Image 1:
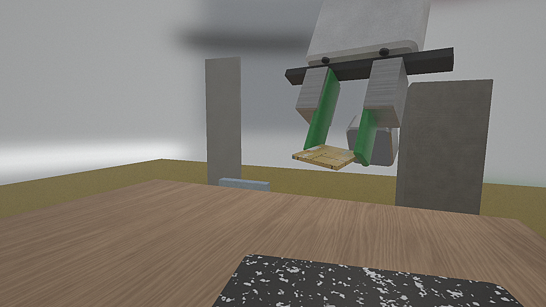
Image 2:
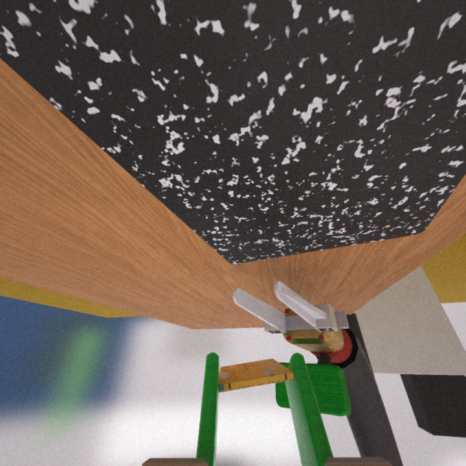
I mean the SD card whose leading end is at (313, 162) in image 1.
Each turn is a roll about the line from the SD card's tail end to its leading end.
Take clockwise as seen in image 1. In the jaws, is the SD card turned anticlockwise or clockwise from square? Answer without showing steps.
clockwise

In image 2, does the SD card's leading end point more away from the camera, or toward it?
away

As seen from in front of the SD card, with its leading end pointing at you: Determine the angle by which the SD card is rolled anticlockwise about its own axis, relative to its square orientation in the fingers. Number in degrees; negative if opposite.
-8

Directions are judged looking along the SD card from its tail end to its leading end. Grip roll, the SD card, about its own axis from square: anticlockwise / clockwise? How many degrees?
anticlockwise, 8°
